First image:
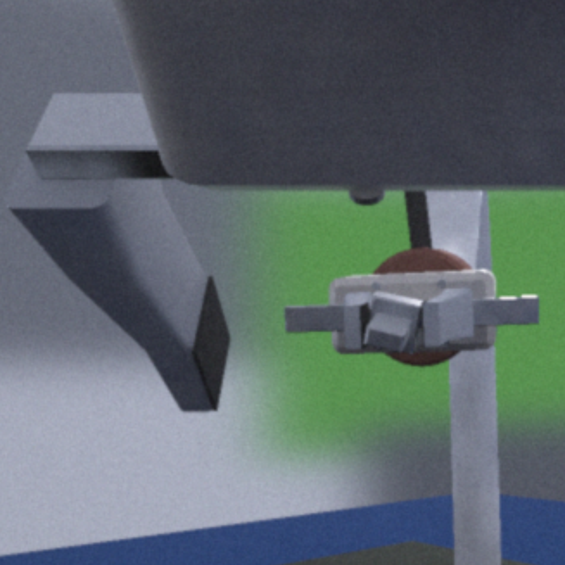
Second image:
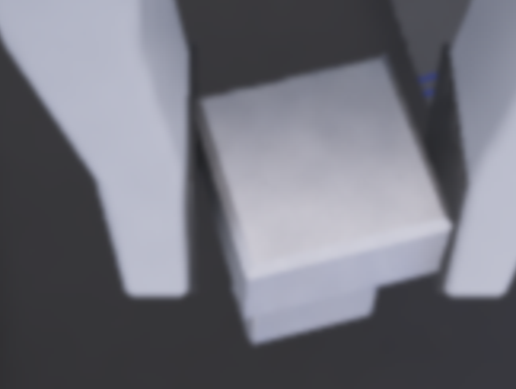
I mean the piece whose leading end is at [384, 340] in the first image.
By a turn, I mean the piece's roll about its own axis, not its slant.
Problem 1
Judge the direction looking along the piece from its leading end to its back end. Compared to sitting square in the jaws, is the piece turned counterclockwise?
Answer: no
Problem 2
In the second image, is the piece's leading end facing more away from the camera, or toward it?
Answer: away
